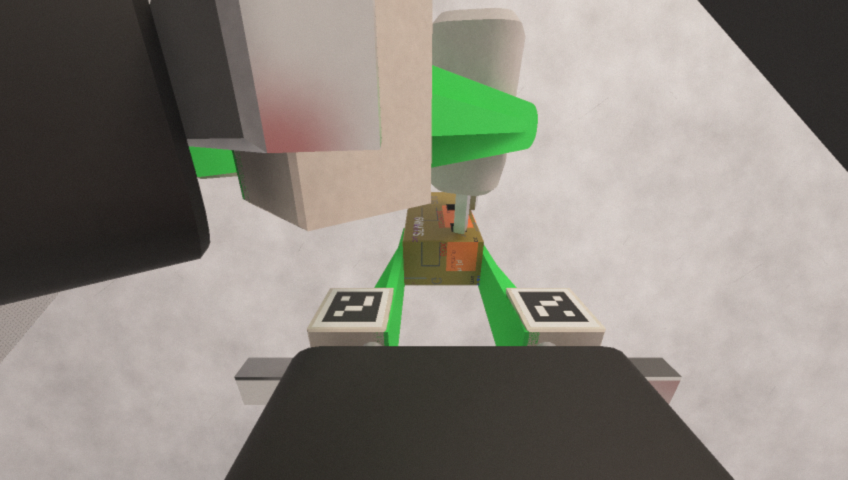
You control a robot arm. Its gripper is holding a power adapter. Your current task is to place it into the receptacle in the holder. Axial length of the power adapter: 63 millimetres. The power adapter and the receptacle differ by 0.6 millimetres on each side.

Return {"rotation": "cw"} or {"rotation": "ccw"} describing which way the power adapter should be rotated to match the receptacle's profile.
{"rotation": "ccw"}
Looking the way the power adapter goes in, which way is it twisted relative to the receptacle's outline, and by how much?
Clockwise, 19.1°
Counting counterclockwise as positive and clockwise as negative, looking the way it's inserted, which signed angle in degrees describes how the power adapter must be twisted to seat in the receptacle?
19.1°
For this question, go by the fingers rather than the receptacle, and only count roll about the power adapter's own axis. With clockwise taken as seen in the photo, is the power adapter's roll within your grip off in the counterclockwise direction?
Yes
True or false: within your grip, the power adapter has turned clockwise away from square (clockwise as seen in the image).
False
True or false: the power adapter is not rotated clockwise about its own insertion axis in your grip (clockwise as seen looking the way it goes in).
True
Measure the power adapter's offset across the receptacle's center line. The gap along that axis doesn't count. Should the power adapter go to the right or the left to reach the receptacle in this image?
The left
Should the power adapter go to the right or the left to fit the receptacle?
It should go to the left.
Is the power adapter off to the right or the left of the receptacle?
It's off to the right.
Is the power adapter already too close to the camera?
Yes
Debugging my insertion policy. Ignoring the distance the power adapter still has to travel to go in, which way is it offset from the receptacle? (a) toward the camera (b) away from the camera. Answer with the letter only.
a
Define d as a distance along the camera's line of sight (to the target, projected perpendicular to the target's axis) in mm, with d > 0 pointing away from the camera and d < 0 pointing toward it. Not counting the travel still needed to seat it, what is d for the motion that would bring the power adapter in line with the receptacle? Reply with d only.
5
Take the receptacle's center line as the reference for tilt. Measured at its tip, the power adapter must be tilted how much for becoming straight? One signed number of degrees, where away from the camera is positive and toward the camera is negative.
-3.3°
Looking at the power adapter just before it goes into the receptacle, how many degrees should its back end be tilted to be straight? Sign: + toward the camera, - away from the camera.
-3.3°
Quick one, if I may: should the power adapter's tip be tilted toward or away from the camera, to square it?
Toward
